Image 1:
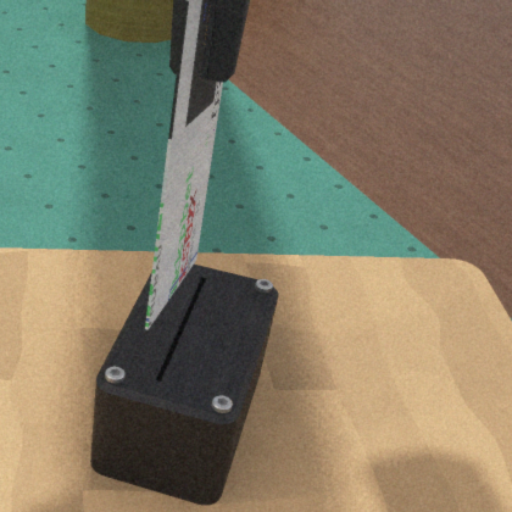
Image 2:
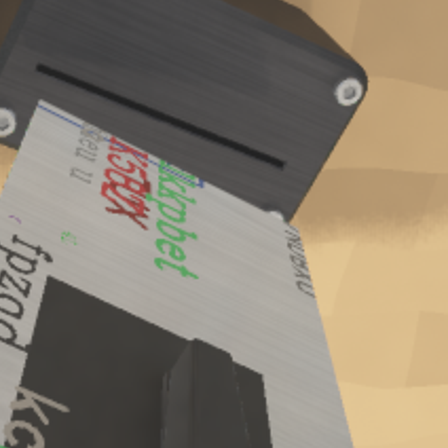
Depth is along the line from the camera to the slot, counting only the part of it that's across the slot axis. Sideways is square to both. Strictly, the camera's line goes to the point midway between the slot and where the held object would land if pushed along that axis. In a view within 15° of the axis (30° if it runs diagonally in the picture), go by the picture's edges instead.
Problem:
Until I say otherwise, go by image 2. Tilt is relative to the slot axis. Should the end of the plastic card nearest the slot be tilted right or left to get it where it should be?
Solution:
left
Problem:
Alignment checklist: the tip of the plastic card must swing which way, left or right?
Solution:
left
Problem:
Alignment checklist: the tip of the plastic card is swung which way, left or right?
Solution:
right
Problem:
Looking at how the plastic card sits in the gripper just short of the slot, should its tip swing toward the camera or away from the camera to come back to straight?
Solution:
Its tip should swing 7° toward the camera.
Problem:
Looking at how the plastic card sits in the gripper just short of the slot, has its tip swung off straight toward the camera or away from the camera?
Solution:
Its tip has swung 7° away from the camera.
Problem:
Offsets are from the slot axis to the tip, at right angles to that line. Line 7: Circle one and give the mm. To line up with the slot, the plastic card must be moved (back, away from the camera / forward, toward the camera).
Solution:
Forward, toward the camera, 3 mm
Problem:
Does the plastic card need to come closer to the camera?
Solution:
Yes.
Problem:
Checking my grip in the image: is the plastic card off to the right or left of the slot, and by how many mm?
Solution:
Left, 3 mm
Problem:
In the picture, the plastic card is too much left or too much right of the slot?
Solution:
Too much left
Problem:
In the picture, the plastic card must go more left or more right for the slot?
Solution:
More right
